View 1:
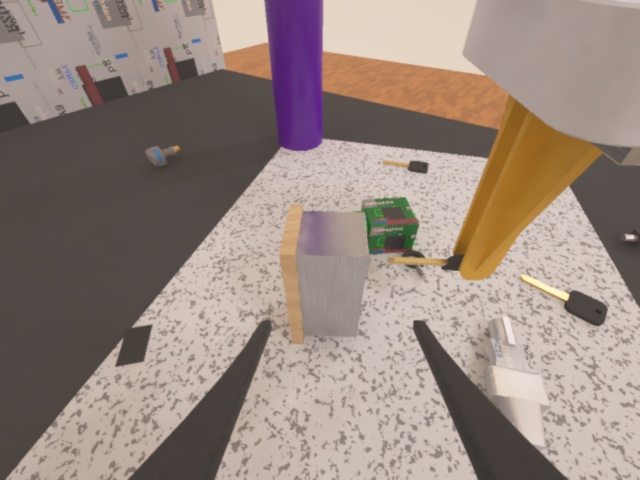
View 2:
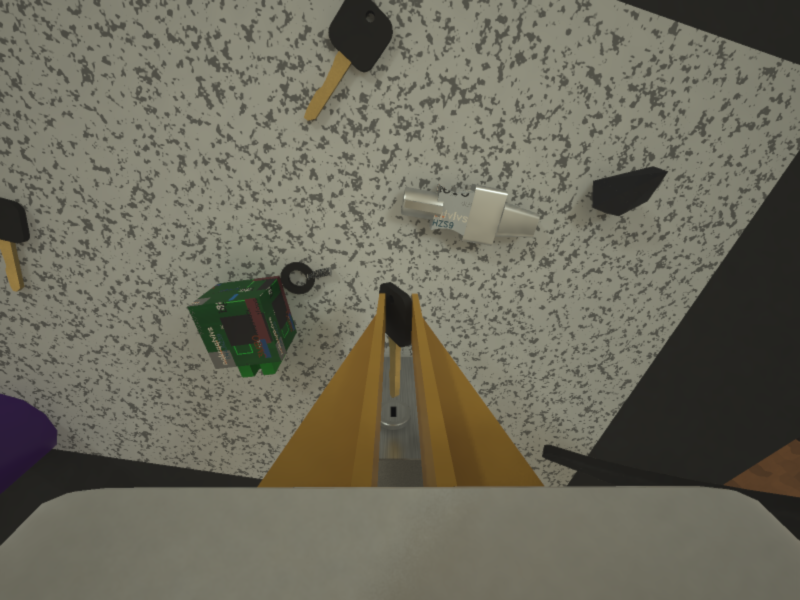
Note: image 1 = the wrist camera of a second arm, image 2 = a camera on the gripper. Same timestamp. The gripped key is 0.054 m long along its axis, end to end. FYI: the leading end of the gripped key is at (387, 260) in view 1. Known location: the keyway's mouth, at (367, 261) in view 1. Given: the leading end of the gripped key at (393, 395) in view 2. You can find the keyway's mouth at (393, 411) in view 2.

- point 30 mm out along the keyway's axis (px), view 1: (420, 263)
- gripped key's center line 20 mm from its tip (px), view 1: (423, 261)
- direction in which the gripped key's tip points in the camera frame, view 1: [-1.00, -0.04, 0.05]
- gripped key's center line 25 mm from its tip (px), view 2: (394, 351)
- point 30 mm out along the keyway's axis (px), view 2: (393, 360)
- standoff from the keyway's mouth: 11.3 mm
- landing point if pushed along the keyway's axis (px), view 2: (393, 414)
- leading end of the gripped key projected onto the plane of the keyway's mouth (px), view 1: (367, 259)
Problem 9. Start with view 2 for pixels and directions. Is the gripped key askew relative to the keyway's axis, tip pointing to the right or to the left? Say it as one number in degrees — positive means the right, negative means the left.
0
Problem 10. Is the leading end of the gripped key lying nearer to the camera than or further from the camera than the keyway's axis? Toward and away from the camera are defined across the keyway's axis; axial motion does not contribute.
nearer
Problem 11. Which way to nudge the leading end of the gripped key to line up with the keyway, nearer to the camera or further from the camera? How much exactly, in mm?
1.7 mm further
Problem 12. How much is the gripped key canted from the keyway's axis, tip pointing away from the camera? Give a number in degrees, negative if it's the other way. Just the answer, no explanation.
0
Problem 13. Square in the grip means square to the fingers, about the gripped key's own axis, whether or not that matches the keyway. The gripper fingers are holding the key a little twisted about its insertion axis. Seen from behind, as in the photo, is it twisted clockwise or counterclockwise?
Counterclockwise
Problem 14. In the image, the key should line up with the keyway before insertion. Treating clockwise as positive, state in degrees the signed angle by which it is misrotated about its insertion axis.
-28°
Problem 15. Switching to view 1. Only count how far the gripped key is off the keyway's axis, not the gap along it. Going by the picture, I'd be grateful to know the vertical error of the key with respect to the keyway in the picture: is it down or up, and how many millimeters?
Up, 1.1 mm
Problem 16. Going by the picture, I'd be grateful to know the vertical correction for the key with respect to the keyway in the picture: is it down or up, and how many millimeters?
Down, 1.1 mm
